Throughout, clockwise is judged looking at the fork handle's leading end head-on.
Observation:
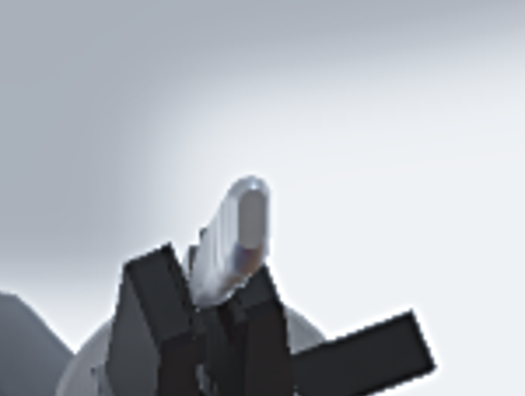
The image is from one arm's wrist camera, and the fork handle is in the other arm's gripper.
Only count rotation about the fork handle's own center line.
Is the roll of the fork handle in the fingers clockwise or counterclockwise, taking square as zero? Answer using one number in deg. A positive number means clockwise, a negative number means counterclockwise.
+21
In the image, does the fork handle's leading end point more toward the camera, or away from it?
Toward
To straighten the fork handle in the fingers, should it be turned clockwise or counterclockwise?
Counterclockwise
